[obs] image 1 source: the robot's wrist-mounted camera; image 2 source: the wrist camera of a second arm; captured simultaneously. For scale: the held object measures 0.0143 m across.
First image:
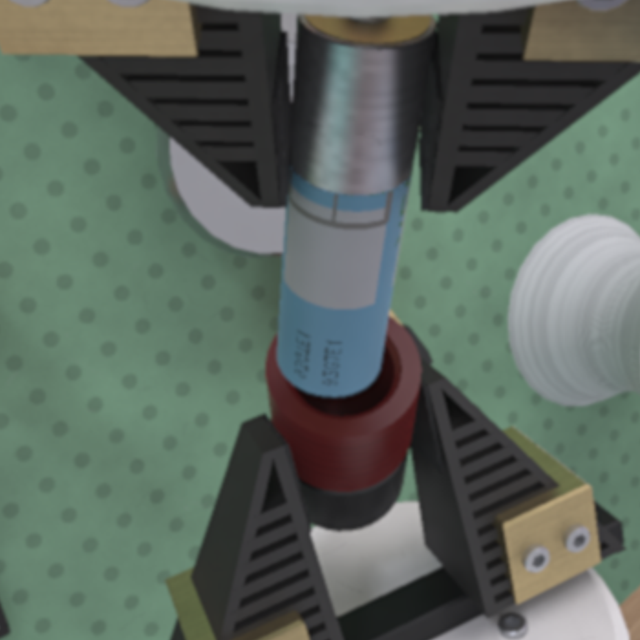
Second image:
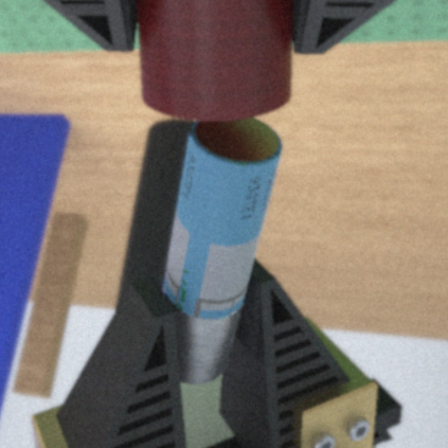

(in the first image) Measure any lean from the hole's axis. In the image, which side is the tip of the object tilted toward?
Left

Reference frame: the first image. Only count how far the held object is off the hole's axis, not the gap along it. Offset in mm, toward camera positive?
2.7 mm

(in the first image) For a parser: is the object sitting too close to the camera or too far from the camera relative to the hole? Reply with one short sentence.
It is too close to the camera.

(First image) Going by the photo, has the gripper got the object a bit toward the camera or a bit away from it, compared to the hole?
A bit toward the camera, 2.7 mm.

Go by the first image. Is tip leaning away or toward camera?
toward

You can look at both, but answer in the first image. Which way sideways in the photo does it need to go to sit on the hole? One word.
right
